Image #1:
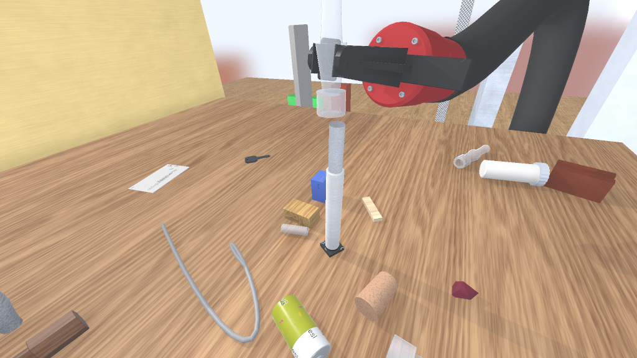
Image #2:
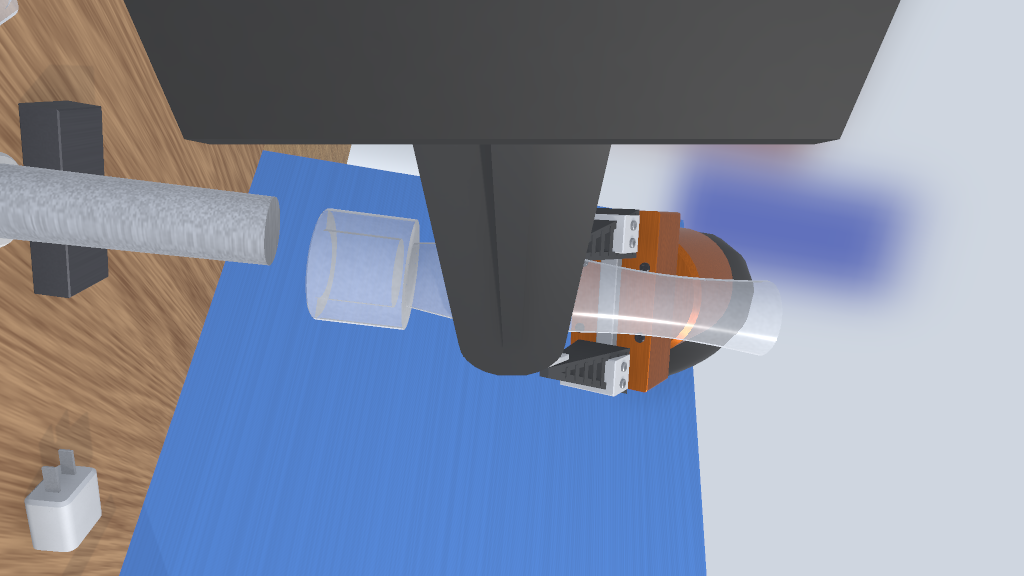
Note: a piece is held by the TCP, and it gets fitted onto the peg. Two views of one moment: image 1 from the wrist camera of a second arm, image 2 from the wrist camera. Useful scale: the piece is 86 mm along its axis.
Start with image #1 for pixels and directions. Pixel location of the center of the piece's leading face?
(331, 114)
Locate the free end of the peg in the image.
(337, 124)
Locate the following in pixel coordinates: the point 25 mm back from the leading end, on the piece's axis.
(331, 78)
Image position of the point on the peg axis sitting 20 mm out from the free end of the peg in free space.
(338, 98)
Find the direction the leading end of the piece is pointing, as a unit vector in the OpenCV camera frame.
[0.03, 0.87, 0.50]
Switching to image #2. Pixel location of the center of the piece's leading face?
(322, 263)
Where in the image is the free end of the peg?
(272, 231)
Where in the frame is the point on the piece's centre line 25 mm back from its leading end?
(454, 280)
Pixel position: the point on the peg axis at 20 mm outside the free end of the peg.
(384, 243)
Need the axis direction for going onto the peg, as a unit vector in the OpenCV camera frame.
[-0.98, -0.10, -0.19]
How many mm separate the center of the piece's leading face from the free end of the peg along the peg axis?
9.0 mm
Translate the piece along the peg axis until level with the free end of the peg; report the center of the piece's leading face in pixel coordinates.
(272, 258)
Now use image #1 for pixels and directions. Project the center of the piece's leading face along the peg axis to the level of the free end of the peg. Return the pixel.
(330, 125)
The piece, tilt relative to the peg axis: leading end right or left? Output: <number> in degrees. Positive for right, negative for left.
1
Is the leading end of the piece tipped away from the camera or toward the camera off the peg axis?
toward
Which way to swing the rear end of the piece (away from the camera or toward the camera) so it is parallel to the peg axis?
toward
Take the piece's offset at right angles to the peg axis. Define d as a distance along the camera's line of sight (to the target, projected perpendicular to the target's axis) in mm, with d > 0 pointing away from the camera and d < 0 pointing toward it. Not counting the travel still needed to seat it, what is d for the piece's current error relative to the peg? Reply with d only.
-2.5
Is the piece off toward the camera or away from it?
toward
